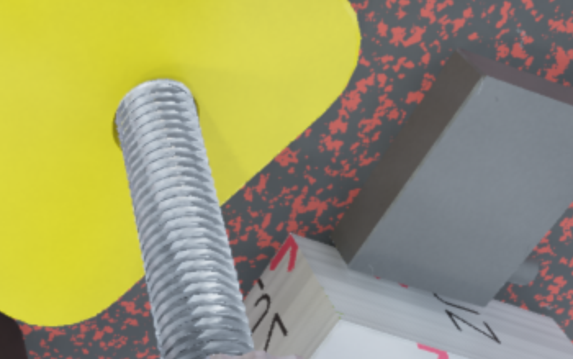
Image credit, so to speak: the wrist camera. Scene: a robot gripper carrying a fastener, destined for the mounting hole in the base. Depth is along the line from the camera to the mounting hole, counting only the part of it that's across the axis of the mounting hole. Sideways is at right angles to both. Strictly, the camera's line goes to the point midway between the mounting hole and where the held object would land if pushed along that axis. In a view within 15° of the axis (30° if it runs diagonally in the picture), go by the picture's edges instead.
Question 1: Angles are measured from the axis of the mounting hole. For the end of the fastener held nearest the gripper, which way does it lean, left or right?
left

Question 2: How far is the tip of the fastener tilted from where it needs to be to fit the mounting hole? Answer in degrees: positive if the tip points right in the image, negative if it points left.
+3°

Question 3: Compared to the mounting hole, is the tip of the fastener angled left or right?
Right.

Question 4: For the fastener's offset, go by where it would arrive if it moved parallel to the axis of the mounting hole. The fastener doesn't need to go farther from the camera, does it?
Yes, it does.

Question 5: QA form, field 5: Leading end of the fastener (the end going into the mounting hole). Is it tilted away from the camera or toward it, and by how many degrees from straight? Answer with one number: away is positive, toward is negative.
-11°

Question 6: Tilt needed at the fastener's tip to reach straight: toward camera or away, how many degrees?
Away, 11°

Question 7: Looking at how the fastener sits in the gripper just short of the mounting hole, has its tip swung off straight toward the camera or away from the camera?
Its tip has swung 11° toward the camera.
